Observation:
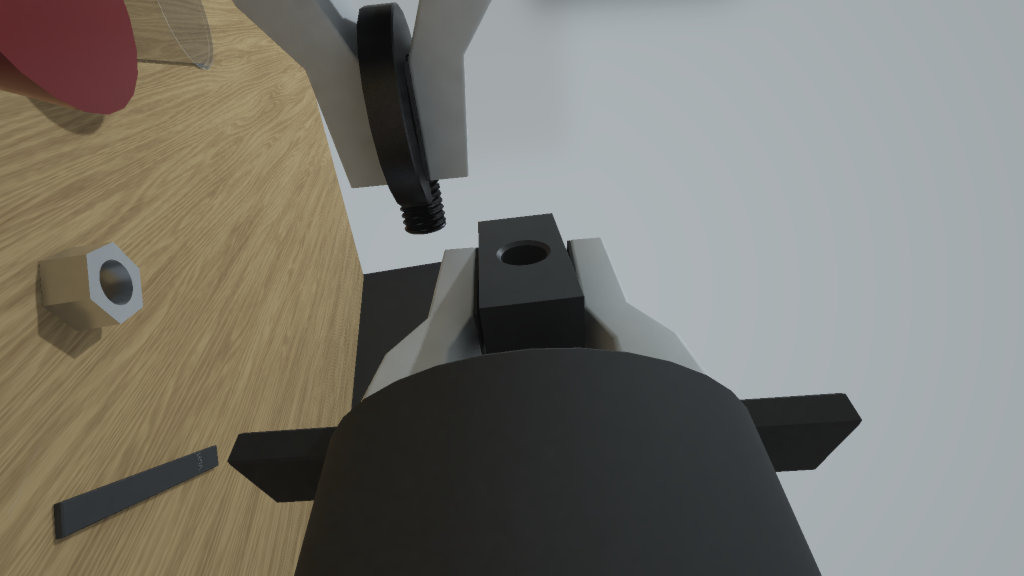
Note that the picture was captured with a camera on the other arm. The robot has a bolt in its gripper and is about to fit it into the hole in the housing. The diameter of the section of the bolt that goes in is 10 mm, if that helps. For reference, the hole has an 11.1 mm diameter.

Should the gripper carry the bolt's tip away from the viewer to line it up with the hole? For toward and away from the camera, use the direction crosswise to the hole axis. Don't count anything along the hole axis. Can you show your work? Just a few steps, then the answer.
Tip at (426, 227), hole at (523, 252)
Gap along the axis ≈ 8.0 mm
Pushed straight in, it lands at (432, 257)
Its miss has a component of 7.8 px away from the viewer
Scale that way ≈ 1.87 px/mm
Offset = 7.8 / 1.87 = 4.2 mm
So: No
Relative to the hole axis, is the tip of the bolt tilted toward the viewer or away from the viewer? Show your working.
If it were straight, the bolt would be seen about 68° from end-on
It's seen about 71° from end-on
Its tail end leans 71 - 68 = 3° away from the viewer, so its tip points toward the viewer
So: Toward
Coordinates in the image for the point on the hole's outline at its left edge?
(500, 255)
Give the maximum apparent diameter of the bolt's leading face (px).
41
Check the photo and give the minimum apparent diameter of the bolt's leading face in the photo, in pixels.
14
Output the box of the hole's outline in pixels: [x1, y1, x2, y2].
[500, 241, 546, 263]
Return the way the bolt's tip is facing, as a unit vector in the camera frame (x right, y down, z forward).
[0.10, 0.87, 0.48]
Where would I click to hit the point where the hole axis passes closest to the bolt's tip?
(520, 220)
